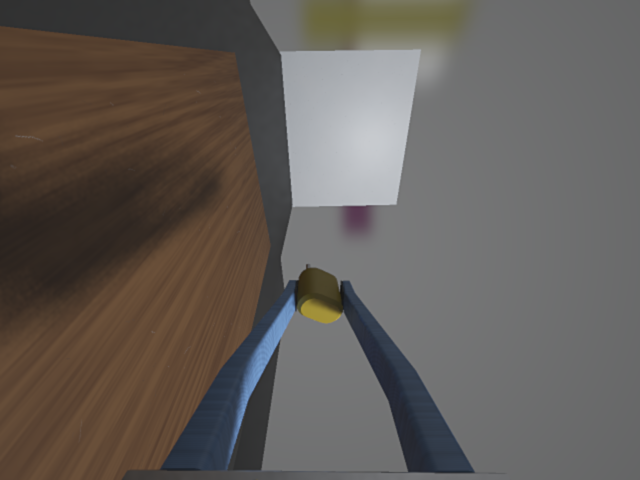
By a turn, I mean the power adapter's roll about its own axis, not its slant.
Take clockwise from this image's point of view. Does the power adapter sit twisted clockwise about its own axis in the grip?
yes
